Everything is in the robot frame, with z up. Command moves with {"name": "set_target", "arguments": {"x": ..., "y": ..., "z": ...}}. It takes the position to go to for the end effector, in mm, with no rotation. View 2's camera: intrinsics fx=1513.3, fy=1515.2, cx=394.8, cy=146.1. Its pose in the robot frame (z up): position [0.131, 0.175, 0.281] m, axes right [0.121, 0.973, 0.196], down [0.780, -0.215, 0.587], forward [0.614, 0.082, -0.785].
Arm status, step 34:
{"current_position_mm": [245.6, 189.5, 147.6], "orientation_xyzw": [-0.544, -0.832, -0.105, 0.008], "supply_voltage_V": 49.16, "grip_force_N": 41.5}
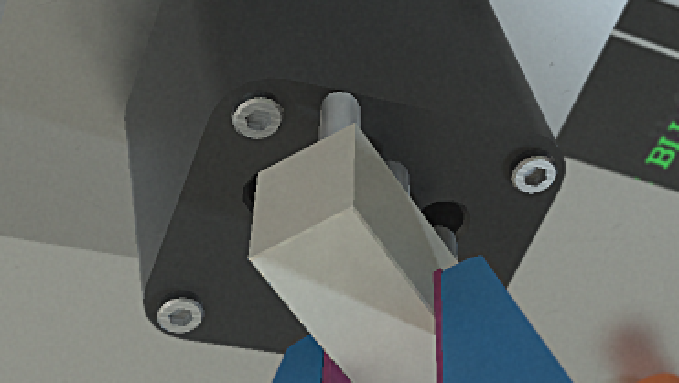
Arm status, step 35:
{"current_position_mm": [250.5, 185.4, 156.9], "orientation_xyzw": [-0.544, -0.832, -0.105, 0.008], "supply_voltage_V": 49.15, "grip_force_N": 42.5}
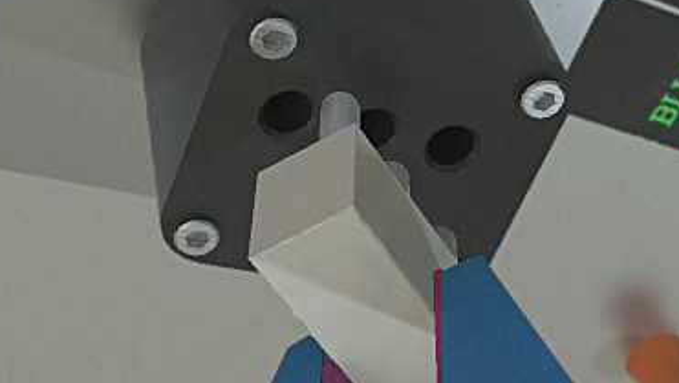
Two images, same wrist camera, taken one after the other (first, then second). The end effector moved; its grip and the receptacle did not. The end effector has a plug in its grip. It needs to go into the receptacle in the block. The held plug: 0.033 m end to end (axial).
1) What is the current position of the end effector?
[250.5, 185.4, 156.9]
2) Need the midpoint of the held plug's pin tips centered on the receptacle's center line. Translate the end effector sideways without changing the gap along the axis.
{"name": "set_target", "arguments": {"x": 252.7, "y": 185.1, "z": 156.9}}
